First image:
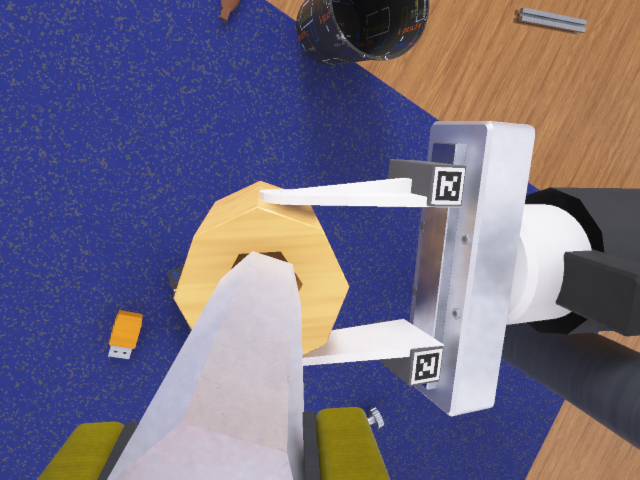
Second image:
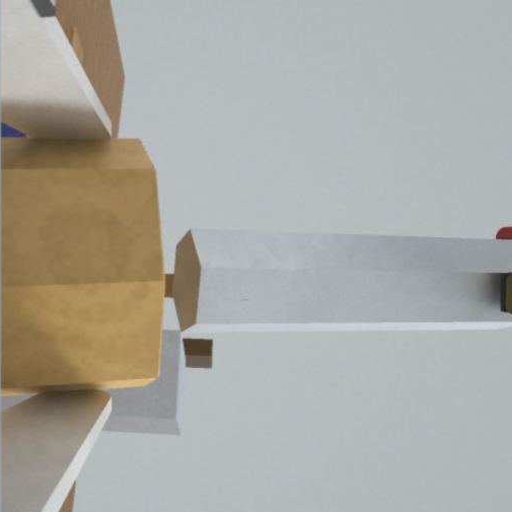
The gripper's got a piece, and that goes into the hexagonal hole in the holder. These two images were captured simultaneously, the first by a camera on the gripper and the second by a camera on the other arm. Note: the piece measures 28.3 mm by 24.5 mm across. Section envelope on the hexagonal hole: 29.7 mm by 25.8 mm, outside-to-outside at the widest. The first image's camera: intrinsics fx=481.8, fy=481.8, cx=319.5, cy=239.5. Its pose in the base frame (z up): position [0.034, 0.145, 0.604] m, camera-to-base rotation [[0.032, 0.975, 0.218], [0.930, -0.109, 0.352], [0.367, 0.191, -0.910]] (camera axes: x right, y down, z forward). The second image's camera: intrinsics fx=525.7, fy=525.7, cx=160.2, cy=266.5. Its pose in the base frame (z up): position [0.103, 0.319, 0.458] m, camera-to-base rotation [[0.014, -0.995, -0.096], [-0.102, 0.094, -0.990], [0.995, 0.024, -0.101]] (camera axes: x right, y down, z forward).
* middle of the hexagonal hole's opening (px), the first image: (262, 286)
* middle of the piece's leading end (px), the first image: (261, 291)
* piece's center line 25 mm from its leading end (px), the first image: (255, 316)
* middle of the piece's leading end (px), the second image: (185, 281)
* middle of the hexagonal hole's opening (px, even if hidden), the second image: (143, 274)
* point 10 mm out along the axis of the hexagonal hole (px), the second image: (181, 272)
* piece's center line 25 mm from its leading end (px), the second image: (274, 282)
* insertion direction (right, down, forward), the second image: [-0.99, 0.03, -0.17]
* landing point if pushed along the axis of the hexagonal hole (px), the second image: (144, 283)
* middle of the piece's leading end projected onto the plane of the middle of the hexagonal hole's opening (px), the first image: (261, 280)

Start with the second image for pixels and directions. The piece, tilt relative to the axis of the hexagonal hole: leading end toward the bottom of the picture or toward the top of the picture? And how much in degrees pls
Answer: 3° up

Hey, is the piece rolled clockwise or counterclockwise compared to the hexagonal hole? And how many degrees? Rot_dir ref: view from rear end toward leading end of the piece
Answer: 21° clockwise

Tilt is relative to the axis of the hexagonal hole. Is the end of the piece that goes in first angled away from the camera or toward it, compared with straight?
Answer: toward

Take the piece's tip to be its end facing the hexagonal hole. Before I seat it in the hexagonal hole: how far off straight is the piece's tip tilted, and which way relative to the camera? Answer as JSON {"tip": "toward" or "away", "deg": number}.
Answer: {"tip": "toward", "deg": 4}

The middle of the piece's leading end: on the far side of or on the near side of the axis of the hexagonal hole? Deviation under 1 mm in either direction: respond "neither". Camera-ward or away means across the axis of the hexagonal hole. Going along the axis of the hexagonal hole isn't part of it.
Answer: neither

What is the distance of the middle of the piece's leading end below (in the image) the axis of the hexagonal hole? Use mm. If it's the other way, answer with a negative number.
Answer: 2.4

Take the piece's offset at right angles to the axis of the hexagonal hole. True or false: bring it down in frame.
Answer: False
